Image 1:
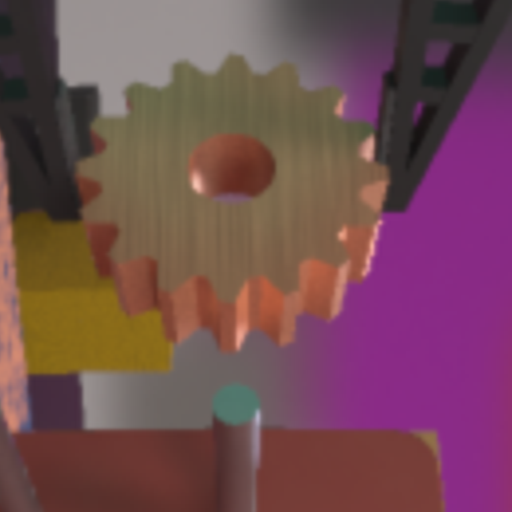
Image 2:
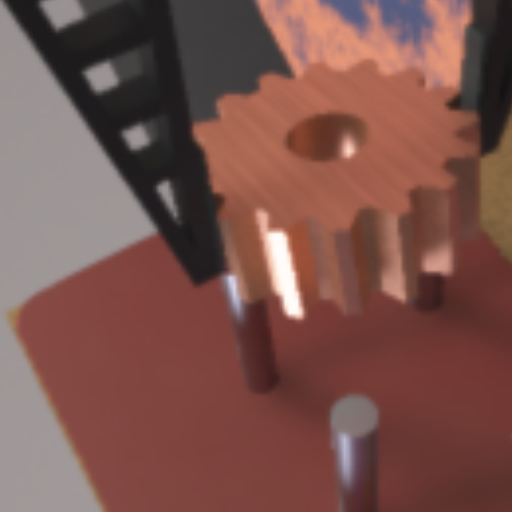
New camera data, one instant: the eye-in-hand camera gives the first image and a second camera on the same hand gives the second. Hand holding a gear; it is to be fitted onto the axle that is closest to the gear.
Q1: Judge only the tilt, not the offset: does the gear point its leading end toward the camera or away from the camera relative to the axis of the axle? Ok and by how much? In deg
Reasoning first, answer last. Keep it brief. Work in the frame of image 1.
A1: If it were straight, the gear would be seen about 42° from end-on
It's seen about 32° from end-on
Its tail end leans 42 - 32 = 10° toward the camera, so its leading end points away from the camera
Final answer: Away, 10 degrees

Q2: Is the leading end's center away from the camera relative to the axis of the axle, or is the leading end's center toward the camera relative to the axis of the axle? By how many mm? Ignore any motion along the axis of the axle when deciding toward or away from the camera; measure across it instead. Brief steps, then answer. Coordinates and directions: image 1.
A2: Image 1: leading end at (232,226), axle at (236,404)
Image 2: leading end at (340,217), axle at (354,415)
Let g be the gap along the axis, d the offset away from image 1's camera, and s the offset to the right in image 1
s ≈ -0.7 mm
In image 1 it looks 28.6 mm out along the axis: 0.53 g + 0.85 d = 28.6
In image 2 it looks 32.1 mm out along the axis: 0.5 g - 0.77 d - 0.41 s = 32.1
Solving: g = 58.9 mm, d = -3.1 mm
Final answer: Toward, 3.1 mm

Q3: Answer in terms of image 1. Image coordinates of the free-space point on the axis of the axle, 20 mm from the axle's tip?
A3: (236,350)

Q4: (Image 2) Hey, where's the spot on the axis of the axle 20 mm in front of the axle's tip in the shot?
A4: (352,364)

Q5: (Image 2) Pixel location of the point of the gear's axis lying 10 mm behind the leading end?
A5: (332,169)

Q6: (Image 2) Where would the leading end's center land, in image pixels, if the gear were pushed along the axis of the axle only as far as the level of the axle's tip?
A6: (350,403)

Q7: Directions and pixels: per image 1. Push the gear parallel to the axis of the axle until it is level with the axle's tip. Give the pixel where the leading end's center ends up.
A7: (232,416)
